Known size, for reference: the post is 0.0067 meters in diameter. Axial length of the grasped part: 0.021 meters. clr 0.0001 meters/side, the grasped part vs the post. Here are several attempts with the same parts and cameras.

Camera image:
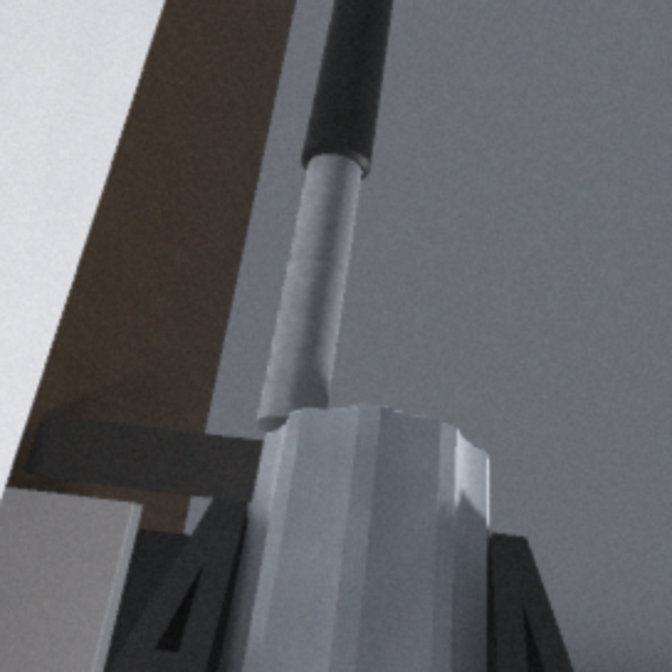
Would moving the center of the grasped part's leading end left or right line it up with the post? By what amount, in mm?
Left, 8.6 mm
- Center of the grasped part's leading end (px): (376, 452)
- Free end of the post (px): (289, 427)

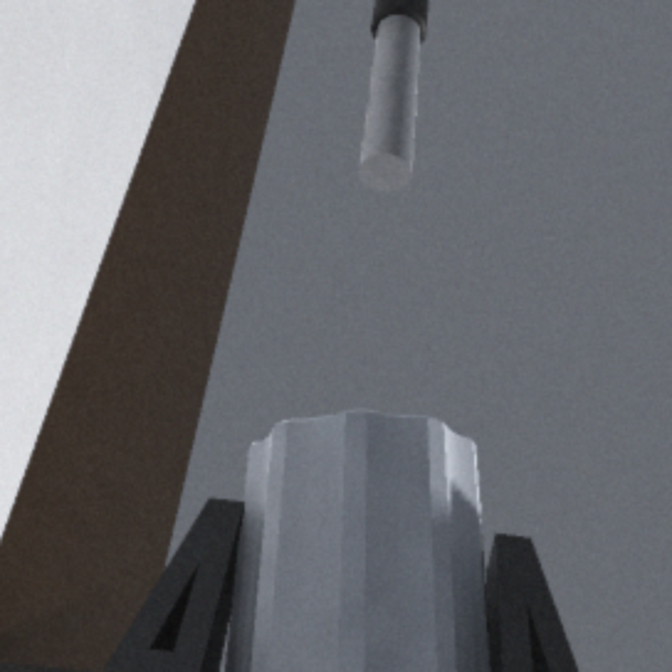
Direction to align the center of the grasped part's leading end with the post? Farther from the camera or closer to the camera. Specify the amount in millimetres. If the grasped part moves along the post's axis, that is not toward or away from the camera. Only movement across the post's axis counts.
Closer, 5.0 mm
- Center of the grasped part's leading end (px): (362, 449)
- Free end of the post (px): (385, 173)

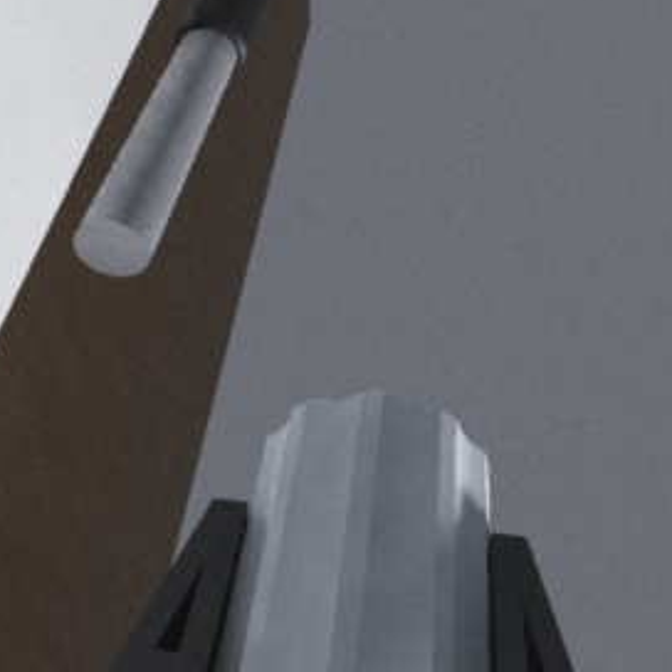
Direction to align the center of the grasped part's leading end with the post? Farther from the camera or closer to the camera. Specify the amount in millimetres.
Closer, 18.8 mm
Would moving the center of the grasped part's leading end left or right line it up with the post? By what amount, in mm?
Left, 28.0 mm
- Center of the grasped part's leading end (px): (376, 459)
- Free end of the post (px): (111, 249)
